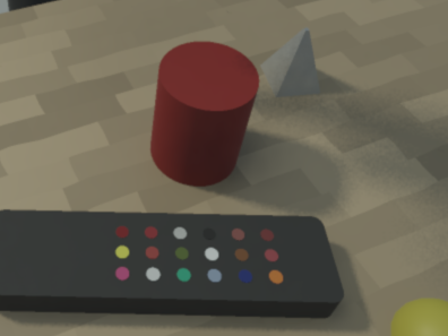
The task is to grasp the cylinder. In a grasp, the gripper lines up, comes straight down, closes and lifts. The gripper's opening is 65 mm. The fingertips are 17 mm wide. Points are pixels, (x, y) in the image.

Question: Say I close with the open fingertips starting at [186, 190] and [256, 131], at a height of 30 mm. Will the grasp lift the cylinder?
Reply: No.
